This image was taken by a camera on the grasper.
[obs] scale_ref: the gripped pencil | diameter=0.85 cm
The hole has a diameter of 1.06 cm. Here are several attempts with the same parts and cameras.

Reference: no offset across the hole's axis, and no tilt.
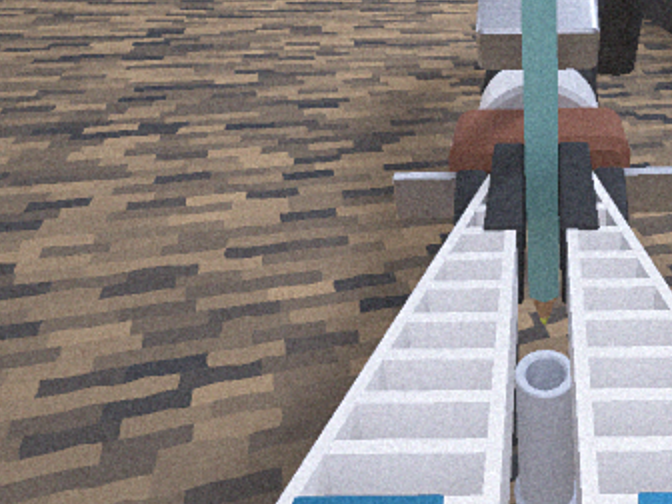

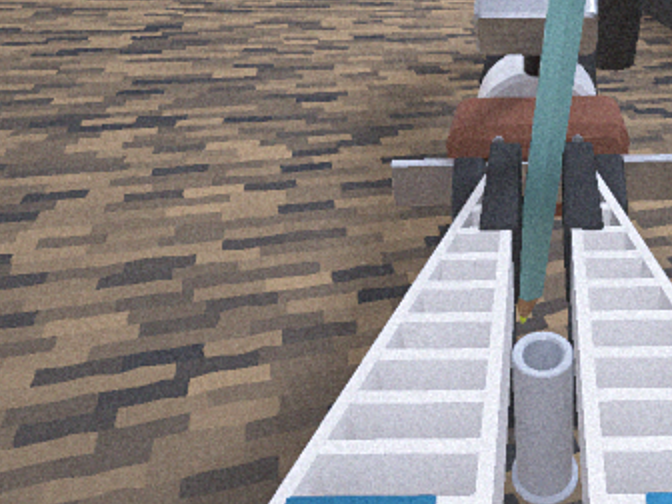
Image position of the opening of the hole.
(542, 352)
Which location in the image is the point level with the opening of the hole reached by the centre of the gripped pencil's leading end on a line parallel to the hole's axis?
(523, 353)
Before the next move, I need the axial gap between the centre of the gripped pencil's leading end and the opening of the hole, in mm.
10 mm

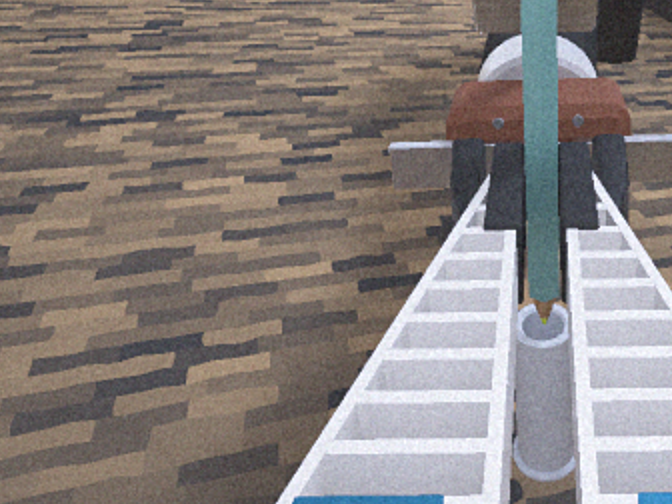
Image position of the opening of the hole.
(542, 323)
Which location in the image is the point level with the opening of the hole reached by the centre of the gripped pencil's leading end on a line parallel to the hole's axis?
(544, 323)
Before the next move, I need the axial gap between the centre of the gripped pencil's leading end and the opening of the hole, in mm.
0 mm

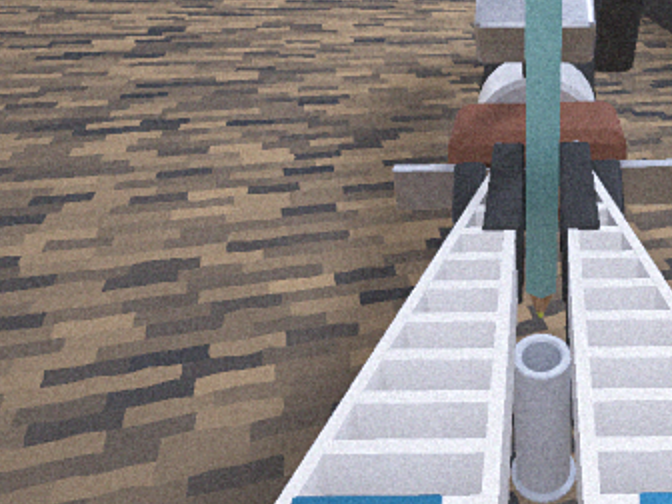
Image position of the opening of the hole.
(541, 354)
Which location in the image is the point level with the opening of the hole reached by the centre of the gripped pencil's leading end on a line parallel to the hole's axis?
(541, 362)
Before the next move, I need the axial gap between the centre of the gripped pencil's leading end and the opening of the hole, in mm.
15 mm

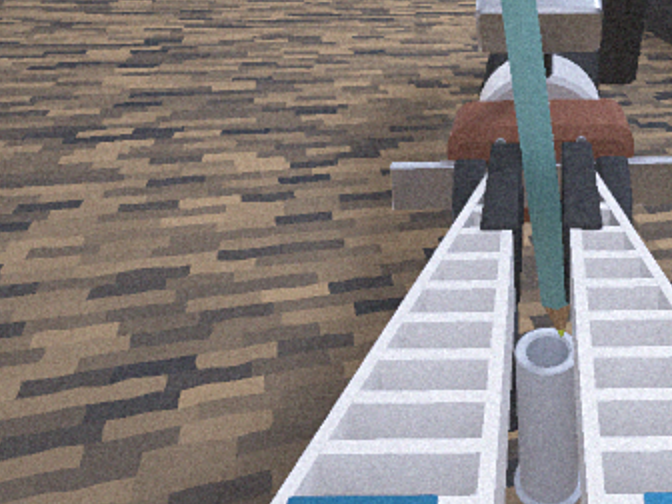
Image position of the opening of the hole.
(547, 349)
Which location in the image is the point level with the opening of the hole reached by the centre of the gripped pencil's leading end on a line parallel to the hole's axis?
(561, 349)
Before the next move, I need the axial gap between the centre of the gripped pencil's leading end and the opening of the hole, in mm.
4 mm

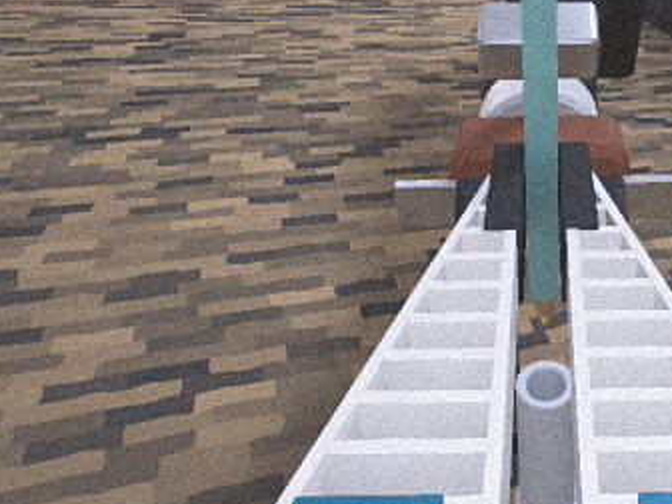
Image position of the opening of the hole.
(545, 383)
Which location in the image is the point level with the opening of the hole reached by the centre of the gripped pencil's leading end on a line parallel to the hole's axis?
(545, 384)
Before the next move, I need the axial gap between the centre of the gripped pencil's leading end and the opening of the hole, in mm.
21 mm

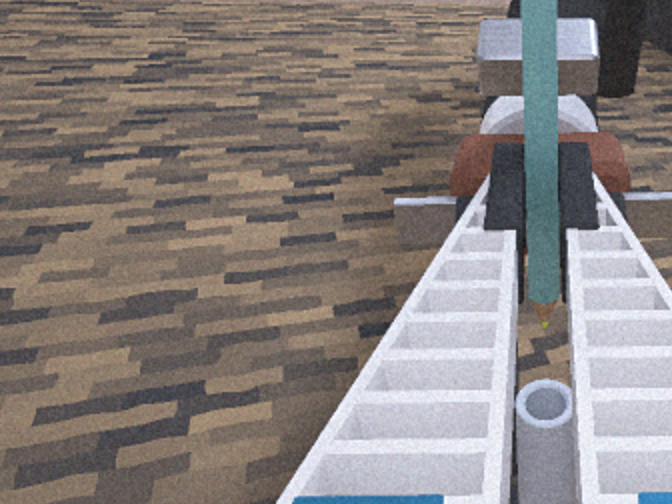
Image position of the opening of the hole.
(545, 401)
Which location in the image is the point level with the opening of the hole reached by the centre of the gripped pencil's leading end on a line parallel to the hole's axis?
(545, 398)
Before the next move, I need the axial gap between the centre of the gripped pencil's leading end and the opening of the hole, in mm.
23 mm

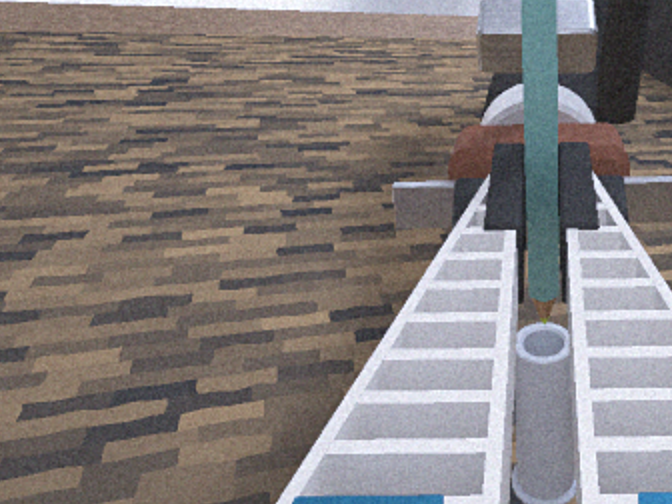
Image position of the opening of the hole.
(543, 341)
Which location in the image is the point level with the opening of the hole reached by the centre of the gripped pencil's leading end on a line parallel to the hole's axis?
(544, 344)
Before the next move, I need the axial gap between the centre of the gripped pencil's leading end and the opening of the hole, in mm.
6 mm
